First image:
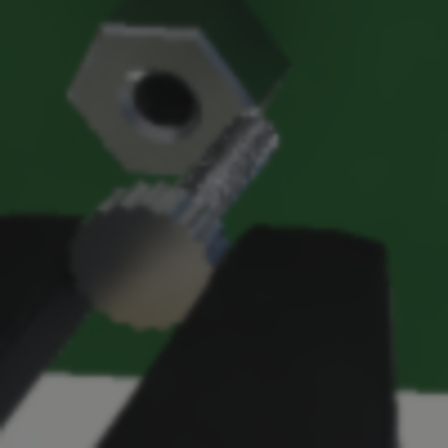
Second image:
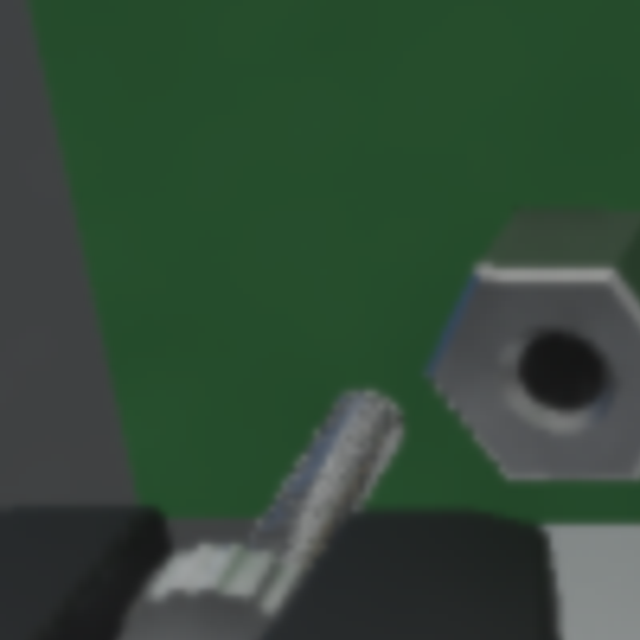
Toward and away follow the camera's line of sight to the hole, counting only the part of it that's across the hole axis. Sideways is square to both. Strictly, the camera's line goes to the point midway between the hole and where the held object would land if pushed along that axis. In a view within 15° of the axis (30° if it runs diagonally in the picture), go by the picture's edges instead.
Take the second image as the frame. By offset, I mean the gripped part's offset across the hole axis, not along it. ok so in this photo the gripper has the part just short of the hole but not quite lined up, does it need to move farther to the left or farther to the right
farther to the right

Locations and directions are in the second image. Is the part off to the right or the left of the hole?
It's off to the left.

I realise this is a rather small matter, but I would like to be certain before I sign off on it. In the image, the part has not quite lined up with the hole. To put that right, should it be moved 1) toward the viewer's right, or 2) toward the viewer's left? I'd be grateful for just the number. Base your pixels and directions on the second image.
1

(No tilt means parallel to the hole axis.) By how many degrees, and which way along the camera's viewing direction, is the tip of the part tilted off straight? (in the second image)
4° toward the camera

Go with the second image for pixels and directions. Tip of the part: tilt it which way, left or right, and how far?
3° to the right

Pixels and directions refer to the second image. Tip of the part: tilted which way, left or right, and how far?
3° to the left

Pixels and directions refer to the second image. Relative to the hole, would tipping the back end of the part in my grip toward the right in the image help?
No

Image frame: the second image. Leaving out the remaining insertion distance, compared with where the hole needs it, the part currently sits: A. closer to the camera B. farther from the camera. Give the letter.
B

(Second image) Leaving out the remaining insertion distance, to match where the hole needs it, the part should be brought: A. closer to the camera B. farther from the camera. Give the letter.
A

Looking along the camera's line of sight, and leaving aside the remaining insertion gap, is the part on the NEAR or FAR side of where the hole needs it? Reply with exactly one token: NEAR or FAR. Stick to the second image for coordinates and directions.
FAR
